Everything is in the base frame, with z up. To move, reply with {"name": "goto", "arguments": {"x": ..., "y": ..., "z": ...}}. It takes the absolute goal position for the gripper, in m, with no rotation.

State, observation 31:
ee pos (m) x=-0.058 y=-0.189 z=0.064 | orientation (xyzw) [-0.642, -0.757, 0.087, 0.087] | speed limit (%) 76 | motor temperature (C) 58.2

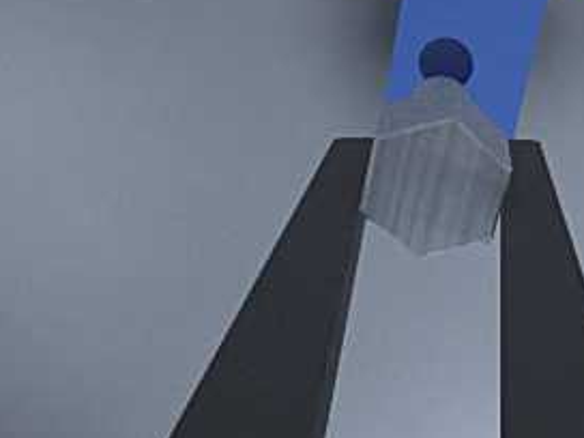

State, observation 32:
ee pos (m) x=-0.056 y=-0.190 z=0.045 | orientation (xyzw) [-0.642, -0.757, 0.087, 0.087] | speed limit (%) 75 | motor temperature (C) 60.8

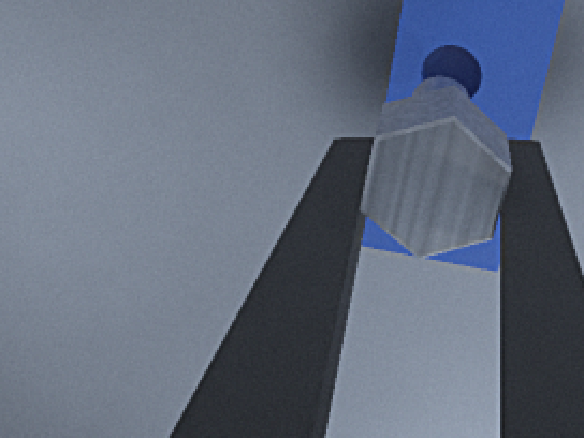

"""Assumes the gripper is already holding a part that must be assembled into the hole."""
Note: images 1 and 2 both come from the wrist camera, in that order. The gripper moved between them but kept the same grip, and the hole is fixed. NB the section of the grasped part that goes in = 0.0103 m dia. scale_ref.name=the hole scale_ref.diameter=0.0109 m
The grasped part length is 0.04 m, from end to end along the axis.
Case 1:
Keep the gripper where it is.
{"name": "goto", "arguments": {"x": -0.056, "y": -0.190, "z": 0.045}}
